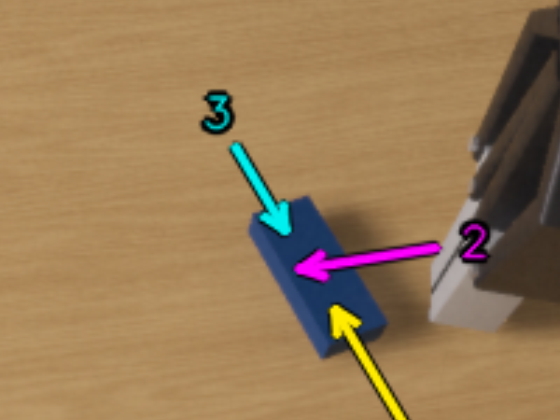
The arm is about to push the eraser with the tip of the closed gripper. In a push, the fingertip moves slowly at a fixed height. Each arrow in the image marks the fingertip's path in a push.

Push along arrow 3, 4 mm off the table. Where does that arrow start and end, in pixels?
From (235, 147) to (285, 230)

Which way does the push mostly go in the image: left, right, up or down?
down

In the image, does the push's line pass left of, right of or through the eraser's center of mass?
Through it

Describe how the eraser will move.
It slides along with almost no turn.
